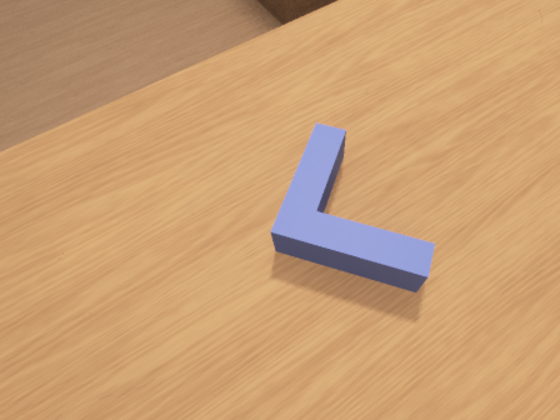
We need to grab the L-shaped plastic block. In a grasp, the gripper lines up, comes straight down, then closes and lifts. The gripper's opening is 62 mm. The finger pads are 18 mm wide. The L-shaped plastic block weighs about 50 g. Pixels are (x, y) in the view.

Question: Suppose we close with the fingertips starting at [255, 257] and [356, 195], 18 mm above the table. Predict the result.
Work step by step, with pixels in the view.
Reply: Way in: clear.
The fingers overlap it by 6 mm from their tips.
Width at the pads: 34 mm
Once gripped, the pads press on it about 20° from head-on.
Weight: about 50 g
Center of mass: [335, 216], 18 mm horizontally from the middle of where it's gripped
The pads can hold that.
Answer: It's held firmly, and lifts cleanly.
